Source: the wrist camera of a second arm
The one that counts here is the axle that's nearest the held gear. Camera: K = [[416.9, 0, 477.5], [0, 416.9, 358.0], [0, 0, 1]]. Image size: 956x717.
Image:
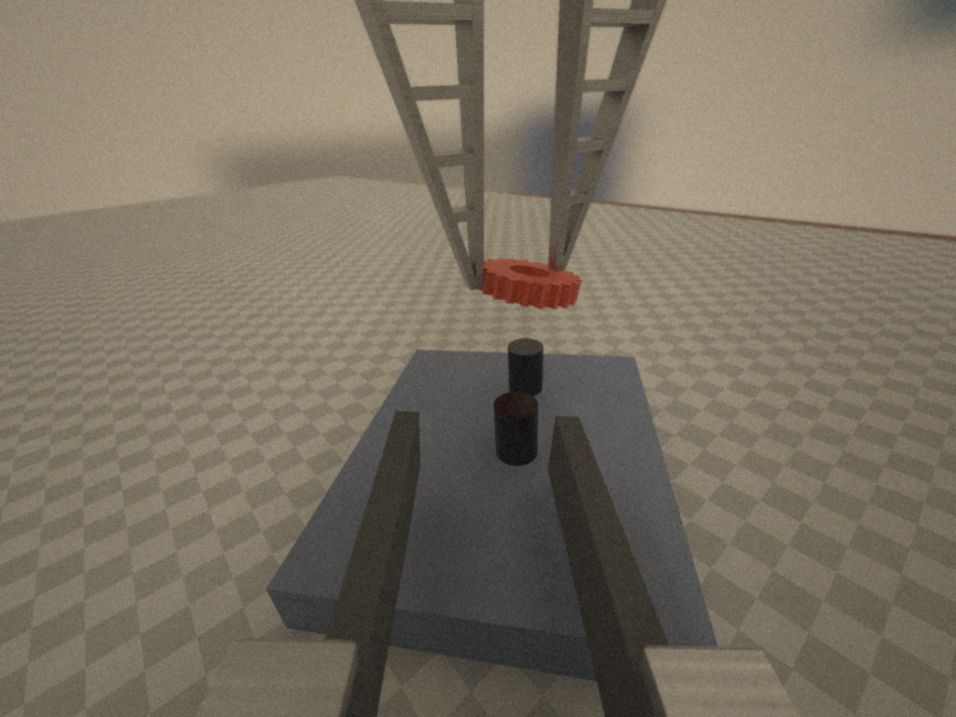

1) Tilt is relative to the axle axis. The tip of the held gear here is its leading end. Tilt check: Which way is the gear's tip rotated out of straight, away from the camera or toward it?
The tip is rotated 6° toward the camera.
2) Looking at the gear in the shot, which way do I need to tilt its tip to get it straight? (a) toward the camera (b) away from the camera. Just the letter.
b
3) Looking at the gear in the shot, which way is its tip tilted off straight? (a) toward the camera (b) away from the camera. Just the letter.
a
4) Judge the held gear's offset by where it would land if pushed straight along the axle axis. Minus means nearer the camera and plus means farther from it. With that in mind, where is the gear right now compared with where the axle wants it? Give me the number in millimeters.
-1.9 mm
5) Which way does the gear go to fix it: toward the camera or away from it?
Away from the camera, 1.9 mm.
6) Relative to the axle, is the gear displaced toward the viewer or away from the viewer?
Toward the viewer
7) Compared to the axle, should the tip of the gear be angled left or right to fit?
Right.
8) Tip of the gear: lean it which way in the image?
Right
